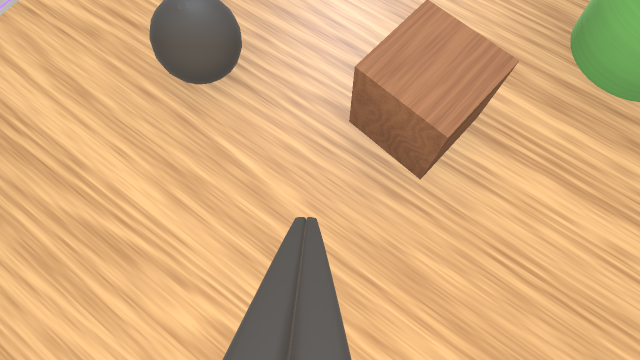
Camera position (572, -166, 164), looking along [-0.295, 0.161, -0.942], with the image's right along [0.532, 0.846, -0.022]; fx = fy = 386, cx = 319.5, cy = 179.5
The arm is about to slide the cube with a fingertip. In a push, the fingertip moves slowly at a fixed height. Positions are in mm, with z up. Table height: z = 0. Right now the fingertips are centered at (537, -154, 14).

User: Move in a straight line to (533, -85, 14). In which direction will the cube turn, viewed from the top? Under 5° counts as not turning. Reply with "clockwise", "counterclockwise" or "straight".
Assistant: counterclockwise

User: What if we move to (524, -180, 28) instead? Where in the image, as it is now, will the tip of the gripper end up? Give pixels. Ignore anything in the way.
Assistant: (223, 220)

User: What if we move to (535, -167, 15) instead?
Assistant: (273, 233)

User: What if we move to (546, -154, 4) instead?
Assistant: (318, 244)

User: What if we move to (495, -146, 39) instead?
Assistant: (262, 102)

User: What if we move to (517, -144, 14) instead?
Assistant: (300, 167)
